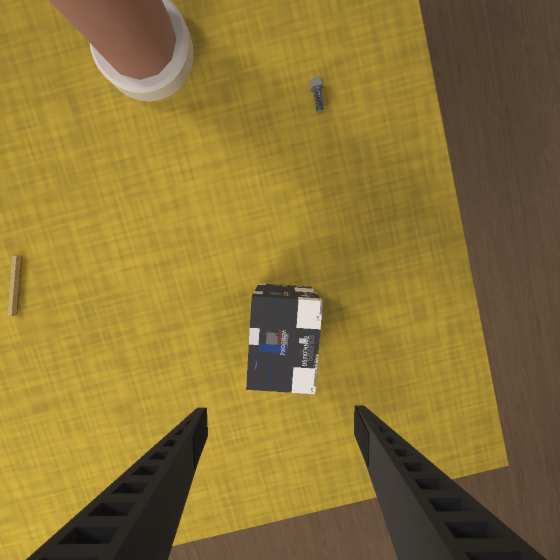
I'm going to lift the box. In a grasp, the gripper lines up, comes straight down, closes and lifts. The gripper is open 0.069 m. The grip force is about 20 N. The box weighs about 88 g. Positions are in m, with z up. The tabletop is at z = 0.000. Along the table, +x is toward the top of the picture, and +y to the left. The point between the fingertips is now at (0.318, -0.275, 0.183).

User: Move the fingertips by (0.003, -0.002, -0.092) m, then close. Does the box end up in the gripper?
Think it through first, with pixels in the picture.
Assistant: Open fingertips: (237, 349) and (327, 348)
Their height above the table: 0.091 m
Way in: clear.
Between the pads: nothing. They close 0.005 m short of it.
Answer: No.

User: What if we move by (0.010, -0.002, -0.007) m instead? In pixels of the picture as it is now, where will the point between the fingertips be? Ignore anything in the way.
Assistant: (284, 393)

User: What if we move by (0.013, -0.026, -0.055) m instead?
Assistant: (321, 354)
